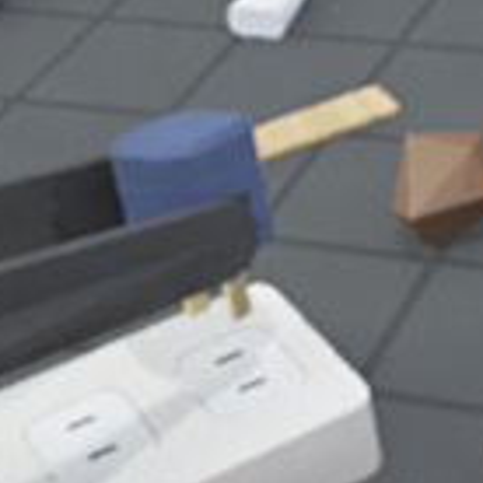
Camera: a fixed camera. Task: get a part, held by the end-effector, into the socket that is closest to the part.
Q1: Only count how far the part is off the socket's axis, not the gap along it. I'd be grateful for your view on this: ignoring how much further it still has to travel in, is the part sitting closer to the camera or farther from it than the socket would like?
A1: farther

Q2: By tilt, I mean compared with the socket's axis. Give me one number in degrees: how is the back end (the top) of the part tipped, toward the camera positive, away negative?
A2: -15°

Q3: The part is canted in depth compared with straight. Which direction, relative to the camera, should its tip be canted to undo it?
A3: Away from the camera

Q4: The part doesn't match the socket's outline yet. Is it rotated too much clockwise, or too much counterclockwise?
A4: It's rotated too much counterclockwise.

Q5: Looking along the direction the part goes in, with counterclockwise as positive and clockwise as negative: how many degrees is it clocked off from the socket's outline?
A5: 29°

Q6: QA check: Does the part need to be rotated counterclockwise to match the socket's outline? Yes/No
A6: No

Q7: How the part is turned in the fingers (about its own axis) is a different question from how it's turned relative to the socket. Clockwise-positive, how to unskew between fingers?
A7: +15°

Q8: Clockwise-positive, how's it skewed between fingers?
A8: -15°
